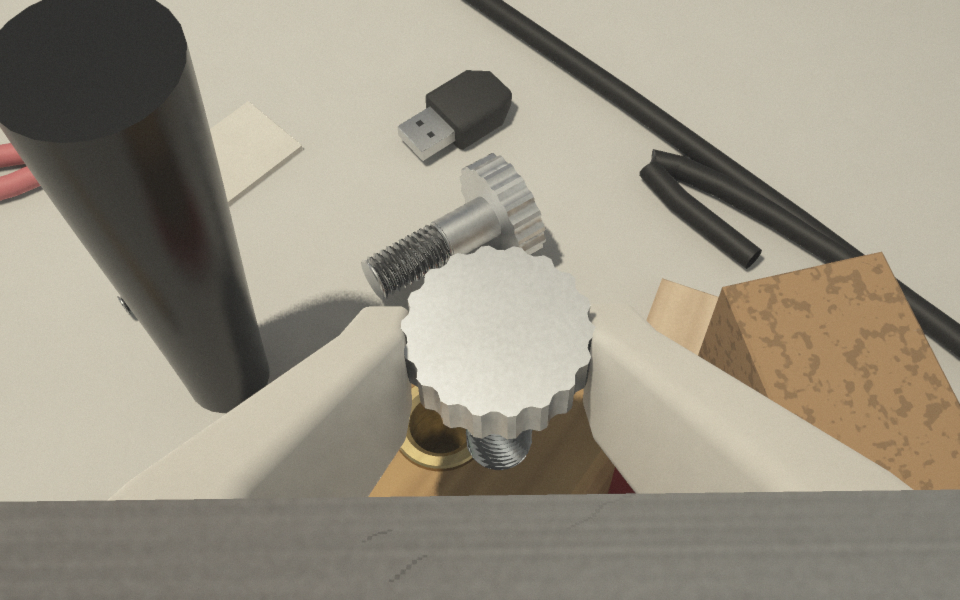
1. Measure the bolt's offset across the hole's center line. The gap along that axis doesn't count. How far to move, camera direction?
8.4 mm away from the camera.

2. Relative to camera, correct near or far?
Far

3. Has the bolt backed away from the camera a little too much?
No

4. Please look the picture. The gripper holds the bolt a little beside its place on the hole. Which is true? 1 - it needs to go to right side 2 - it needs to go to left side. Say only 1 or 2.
2

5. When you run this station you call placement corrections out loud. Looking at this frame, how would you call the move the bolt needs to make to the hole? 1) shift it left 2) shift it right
1

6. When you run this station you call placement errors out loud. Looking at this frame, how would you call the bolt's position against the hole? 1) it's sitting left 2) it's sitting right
2
